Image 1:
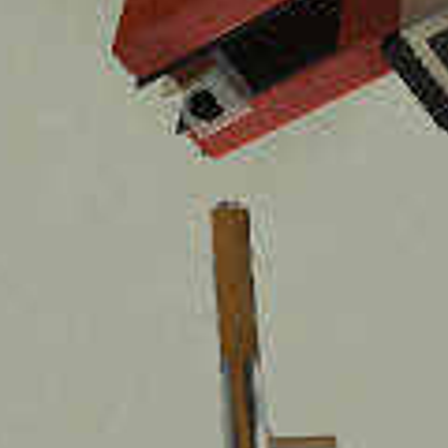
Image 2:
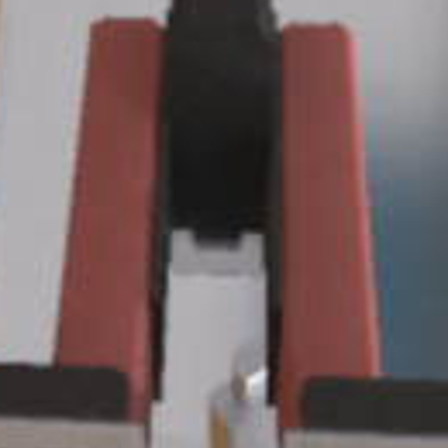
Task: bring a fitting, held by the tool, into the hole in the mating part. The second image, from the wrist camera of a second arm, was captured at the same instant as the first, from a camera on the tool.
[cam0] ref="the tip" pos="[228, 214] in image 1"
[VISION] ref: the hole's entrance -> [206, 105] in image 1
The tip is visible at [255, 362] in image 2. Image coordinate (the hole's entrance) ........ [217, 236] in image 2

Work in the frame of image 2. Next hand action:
Swing the fitting's rear end 3.5° away from the viewer, pivoting on its tip. Turn it 35.0° anticlockwise, as seen from its rear end. Shift the fitting 4.3 mm to the left and 0.7 mm away from the viewer. Then push it straight in.
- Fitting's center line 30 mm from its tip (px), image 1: [240, 381]
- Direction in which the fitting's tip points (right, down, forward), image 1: [-0.02, -0.61, 0.79]
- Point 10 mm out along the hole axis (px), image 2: [216, 296]
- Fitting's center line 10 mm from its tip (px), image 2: [253, 419]
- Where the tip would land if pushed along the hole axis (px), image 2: [260, 245]
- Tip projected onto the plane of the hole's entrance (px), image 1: [229, 122]
